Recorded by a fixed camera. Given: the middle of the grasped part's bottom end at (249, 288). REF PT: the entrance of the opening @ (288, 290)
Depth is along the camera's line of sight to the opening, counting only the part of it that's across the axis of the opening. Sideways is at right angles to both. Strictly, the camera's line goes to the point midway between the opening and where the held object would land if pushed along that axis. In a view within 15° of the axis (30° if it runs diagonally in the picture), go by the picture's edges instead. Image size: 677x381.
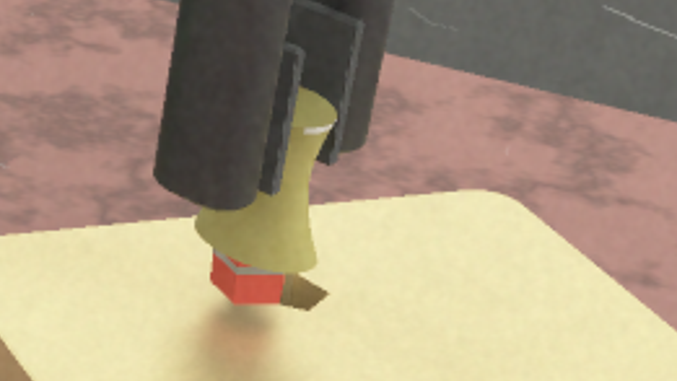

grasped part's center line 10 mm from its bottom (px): (256, 229)
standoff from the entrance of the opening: 2 mm
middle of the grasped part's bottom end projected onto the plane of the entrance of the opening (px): (246, 302)
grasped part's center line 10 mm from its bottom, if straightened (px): (258, 229)

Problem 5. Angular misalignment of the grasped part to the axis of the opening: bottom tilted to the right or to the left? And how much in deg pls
right, 1.8°

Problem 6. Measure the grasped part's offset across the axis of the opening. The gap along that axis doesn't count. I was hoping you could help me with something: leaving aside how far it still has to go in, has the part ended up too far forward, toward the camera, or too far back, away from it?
forward

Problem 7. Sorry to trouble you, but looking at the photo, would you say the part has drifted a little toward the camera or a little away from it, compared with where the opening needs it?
toward

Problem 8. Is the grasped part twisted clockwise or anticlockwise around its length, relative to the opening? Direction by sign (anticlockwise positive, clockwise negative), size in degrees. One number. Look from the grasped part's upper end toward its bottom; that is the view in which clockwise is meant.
20.9

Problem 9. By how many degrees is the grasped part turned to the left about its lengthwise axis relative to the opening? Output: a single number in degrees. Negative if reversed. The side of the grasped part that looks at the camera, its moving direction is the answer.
-20.9

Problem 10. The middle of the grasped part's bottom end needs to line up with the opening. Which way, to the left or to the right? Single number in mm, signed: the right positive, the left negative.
5

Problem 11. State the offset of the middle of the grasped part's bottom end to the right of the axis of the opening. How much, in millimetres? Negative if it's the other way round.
-5
